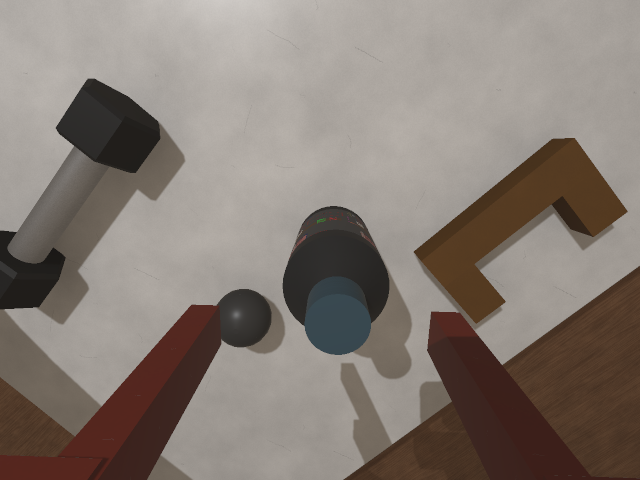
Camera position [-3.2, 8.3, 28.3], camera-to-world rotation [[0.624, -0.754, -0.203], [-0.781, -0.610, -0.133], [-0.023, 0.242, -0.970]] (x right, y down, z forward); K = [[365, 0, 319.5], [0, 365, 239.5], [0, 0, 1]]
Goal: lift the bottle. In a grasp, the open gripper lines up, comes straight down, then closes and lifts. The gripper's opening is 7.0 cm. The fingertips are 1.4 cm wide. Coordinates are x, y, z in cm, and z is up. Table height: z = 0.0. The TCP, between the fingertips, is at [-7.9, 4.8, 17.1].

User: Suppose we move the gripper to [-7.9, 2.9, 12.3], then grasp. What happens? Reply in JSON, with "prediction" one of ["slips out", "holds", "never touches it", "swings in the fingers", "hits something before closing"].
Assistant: {"prediction": "holds"}

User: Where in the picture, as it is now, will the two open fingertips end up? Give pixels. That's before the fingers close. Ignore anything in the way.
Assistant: [282, 301] and [431, 305]

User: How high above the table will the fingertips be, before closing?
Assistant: 12.3 cm
